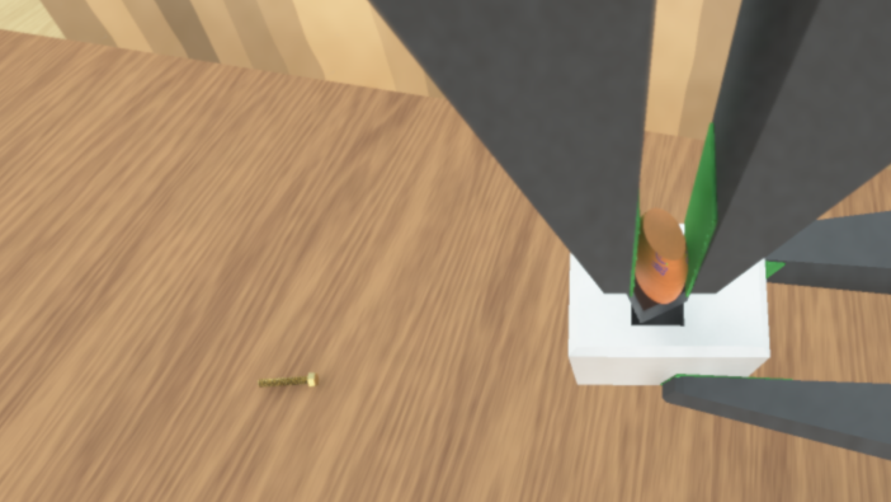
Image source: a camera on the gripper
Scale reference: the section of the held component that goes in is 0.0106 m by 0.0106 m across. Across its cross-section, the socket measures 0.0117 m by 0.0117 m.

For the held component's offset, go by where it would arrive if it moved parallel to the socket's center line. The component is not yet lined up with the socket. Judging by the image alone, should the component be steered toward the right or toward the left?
Toward the right
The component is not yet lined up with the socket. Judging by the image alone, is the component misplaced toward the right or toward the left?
Toward the left
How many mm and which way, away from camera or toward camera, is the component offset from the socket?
0.8 mm toward the camera.
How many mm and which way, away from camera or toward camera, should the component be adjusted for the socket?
0.8 mm away from the camera.
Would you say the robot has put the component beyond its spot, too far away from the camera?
No
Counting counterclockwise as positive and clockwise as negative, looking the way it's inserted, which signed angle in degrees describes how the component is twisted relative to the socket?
26°
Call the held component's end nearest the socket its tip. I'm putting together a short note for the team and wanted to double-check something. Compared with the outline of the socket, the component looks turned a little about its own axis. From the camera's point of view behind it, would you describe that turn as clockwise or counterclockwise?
Counterclockwise
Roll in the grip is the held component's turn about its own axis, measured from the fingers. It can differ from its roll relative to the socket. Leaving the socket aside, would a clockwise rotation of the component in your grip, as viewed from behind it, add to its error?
No
